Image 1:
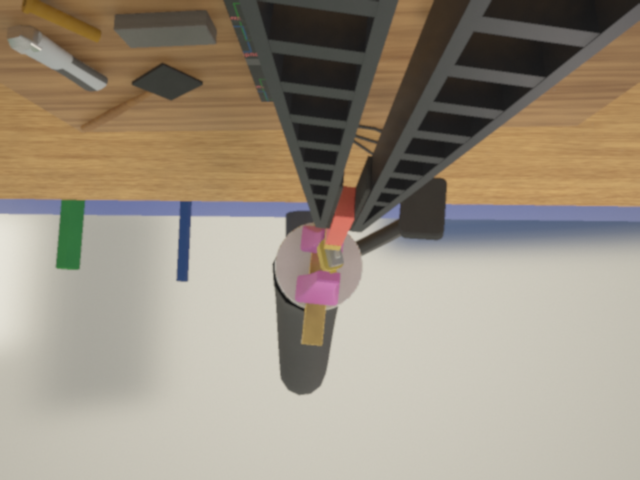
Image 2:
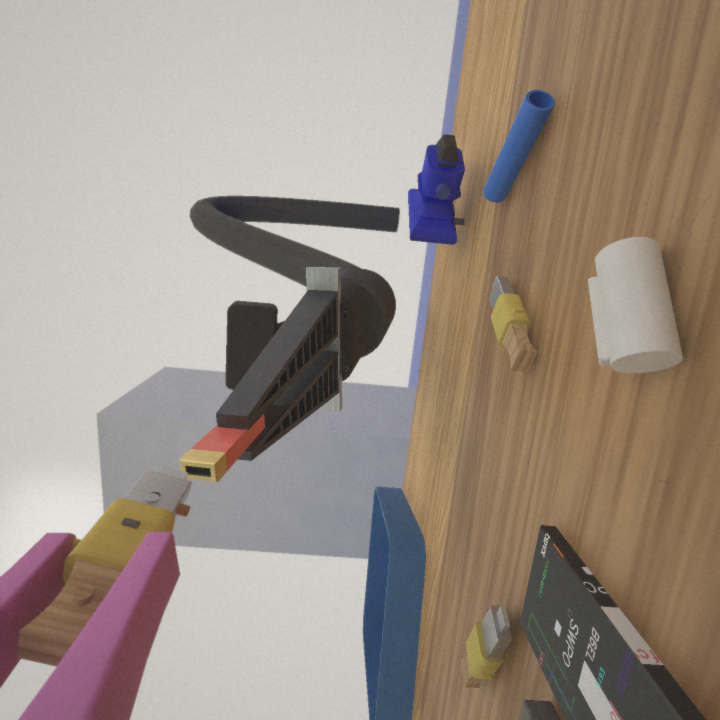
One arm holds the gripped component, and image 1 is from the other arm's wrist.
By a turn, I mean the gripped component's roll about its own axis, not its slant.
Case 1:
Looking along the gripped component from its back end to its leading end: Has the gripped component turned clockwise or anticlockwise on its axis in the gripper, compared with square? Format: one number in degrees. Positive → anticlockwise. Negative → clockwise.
-18.8

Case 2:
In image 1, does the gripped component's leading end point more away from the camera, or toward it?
toward

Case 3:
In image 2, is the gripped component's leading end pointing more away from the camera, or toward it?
away
